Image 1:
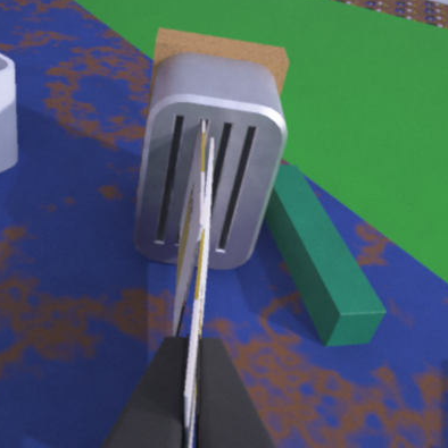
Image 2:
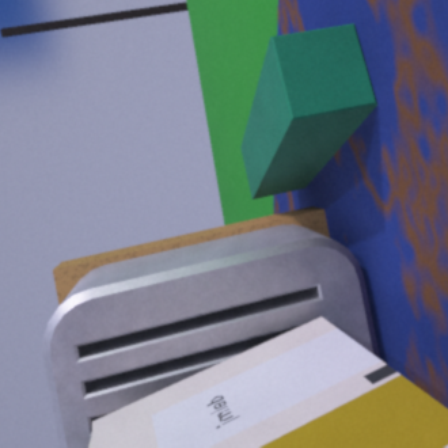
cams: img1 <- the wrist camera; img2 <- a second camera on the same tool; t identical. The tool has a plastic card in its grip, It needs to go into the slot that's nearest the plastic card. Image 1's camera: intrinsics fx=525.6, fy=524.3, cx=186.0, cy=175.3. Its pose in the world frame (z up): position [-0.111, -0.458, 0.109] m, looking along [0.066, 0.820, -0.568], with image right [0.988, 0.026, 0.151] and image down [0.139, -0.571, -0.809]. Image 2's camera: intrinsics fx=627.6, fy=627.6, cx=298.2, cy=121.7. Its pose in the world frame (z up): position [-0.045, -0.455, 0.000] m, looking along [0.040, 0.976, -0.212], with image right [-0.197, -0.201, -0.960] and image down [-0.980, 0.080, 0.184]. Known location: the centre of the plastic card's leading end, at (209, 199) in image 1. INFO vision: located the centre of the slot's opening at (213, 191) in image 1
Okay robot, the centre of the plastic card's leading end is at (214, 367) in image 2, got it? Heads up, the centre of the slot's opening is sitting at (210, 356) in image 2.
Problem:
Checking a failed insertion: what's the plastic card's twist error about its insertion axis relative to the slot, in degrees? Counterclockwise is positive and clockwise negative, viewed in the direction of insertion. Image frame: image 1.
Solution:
8°

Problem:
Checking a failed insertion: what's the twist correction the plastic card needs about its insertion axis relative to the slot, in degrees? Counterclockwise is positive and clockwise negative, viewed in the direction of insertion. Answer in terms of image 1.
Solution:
-8°

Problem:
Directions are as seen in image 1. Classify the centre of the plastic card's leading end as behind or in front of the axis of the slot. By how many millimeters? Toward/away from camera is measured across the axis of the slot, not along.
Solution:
Behind, 0.1 mm

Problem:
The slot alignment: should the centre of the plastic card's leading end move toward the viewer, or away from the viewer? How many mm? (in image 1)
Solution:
Toward, 0.1 mm

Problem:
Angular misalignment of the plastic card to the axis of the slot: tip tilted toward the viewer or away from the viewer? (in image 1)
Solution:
Toward

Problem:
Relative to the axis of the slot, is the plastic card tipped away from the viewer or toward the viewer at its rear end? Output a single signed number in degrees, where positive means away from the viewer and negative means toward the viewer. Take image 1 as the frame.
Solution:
+5

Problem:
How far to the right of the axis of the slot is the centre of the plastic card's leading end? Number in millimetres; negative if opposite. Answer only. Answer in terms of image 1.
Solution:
-1.3

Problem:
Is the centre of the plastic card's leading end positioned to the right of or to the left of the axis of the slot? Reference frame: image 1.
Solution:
Left

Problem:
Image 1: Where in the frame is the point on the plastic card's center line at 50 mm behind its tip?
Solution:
(198, 320)

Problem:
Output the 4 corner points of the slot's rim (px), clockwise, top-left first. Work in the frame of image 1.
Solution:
(224, 123), (232, 124), (203, 248), (196, 247)

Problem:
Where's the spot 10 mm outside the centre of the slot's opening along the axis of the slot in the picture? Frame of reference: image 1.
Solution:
(213, 208)

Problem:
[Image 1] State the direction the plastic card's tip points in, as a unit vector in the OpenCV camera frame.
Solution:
[0.10, -0.64, 0.76]

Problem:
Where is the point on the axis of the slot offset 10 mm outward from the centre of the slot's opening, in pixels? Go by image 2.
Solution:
(213, 369)

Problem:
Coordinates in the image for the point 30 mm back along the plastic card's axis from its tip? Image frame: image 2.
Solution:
(244, 423)

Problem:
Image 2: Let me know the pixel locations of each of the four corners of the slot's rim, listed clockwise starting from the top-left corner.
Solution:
(83, 383), (324, 319), (326, 331), (85, 395)

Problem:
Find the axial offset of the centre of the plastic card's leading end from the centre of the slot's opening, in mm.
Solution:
4.7 mm

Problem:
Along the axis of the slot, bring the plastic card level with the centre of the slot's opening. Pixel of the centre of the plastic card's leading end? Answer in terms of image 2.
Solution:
(212, 361)

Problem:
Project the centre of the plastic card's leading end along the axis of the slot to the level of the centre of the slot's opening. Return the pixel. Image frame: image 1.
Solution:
(209, 191)

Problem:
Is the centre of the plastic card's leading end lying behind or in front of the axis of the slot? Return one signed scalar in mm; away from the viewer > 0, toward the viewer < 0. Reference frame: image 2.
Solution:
+1.3
